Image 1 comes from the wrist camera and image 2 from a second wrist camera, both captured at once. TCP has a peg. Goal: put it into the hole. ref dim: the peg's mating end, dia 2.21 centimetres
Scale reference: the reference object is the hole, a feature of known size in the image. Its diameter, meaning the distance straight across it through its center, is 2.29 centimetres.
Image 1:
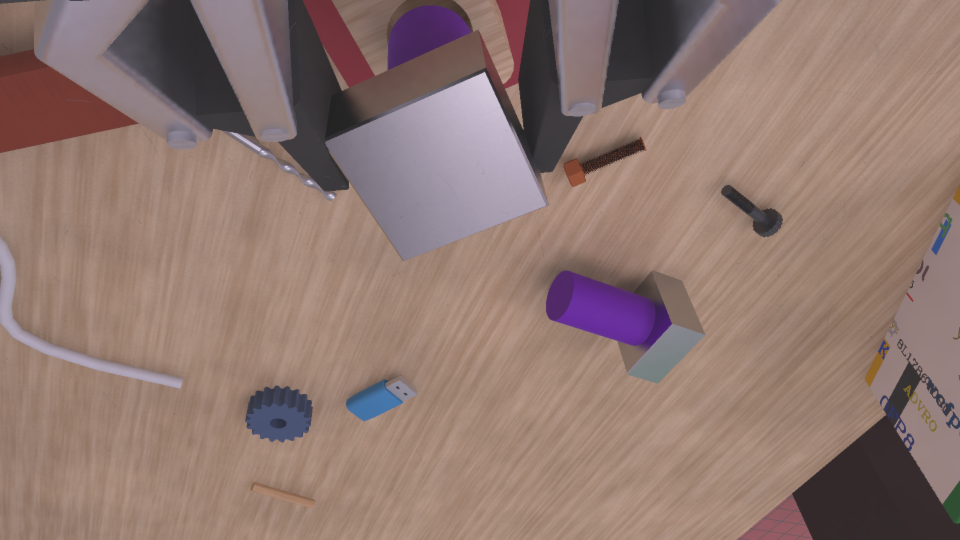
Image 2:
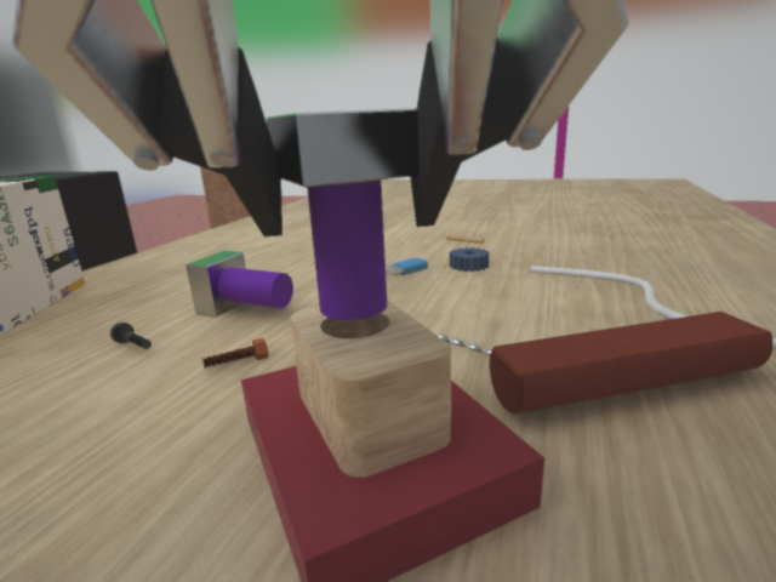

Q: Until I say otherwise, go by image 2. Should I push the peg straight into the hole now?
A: Yes. It's lined up and straight, so slide it straight in.
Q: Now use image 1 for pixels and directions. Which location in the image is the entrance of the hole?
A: (430, 37)
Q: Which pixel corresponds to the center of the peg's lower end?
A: (431, 47)
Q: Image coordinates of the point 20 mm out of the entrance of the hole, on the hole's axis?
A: (432, 71)
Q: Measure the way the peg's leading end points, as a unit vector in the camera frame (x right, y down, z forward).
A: [-0.08, -0.66, 0.75]
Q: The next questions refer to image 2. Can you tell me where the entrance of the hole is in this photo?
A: (355, 323)
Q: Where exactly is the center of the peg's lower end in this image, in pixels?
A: (353, 306)
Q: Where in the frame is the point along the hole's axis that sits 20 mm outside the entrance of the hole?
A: (350, 265)
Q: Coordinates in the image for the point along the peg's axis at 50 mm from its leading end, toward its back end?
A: (341, 145)
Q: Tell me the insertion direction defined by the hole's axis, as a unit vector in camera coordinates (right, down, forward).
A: [0.04, 0.94, 0.35]
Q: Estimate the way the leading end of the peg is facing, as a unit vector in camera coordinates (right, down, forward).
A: [0.05, 0.94, 0.35]
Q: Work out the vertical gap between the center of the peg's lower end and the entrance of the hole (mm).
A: 5.9 mm
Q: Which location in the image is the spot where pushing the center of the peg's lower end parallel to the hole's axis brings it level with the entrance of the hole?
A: (355, 323)
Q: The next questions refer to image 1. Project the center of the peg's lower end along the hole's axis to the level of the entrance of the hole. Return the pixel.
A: (430, 38)
